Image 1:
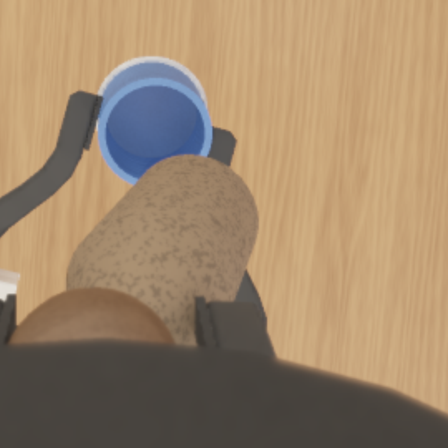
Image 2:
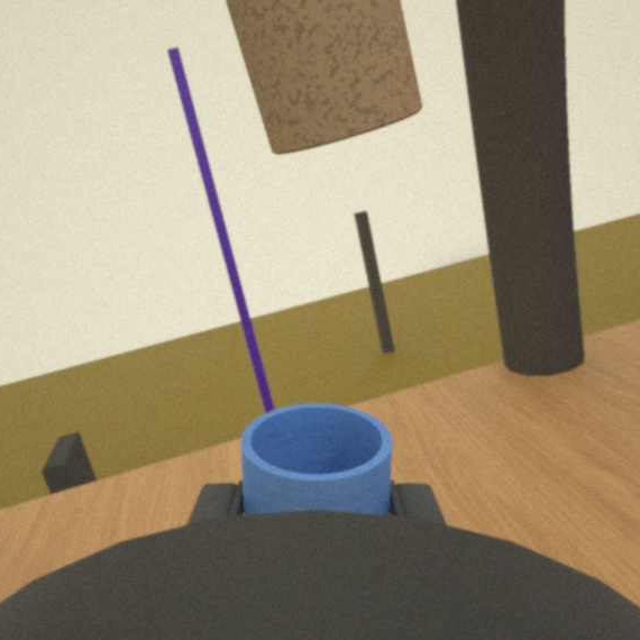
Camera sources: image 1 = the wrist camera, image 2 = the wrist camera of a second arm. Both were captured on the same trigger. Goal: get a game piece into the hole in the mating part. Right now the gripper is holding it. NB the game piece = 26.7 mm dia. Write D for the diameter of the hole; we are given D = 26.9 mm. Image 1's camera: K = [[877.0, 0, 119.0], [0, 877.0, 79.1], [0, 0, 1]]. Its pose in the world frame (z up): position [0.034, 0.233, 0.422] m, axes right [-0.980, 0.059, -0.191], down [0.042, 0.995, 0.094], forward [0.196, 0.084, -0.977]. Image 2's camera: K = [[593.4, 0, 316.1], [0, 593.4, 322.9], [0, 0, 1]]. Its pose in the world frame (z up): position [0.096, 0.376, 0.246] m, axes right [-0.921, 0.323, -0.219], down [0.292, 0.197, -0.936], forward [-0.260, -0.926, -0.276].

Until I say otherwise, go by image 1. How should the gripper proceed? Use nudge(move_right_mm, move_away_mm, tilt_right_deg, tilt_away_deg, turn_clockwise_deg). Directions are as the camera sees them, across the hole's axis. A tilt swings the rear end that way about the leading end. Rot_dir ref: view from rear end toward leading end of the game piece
nudge(-4.4, -2.7, 16, 5, 0)
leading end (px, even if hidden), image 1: (193, 217)
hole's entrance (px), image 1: (155, 134)
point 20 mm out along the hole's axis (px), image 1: (159, 154)
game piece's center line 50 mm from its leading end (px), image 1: (128, 323)
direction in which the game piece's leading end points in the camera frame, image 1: [0.27, -0.16, 0.95]
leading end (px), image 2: (346, 131)
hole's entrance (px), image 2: (316, 437)
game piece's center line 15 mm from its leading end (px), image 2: (322, 39)
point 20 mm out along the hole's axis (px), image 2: (316, 346)
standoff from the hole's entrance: 59.6 mm
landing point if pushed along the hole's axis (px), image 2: (341, 438)
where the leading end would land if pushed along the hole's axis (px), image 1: (173, 140)

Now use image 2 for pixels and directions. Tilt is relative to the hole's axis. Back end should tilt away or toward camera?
away
